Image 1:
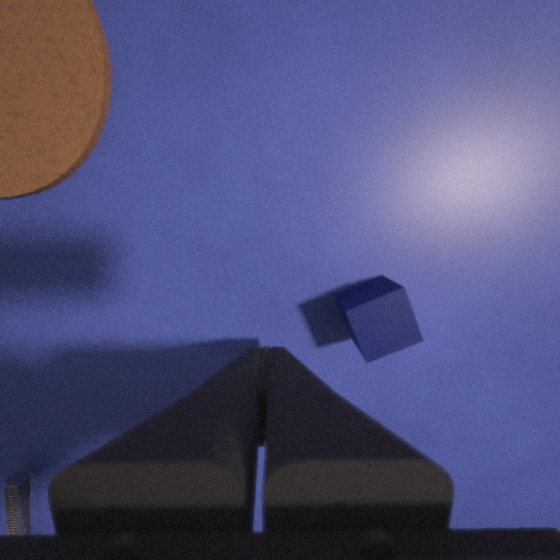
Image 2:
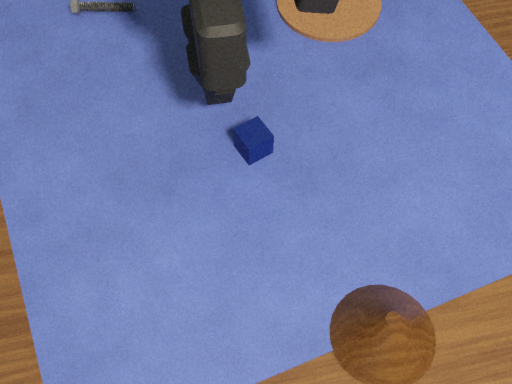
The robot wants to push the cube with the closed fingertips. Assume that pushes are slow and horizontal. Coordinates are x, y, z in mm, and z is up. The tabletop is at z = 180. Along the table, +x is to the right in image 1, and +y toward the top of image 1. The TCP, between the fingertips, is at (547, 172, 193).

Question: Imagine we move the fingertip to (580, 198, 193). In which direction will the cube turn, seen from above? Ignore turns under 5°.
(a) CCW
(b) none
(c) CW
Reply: c

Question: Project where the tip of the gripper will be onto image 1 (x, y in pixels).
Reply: (362, 300)

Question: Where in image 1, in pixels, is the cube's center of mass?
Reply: (374, 316)

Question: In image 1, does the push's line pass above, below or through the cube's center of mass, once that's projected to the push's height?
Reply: Above it

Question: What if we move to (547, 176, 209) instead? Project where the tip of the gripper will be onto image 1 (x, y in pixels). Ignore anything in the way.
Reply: (265, 383)

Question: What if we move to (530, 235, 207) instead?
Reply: (201, 181)

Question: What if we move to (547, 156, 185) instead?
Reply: (268, 393)

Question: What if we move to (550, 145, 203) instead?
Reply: (276, 451)

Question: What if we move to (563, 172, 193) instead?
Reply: (310, 368)
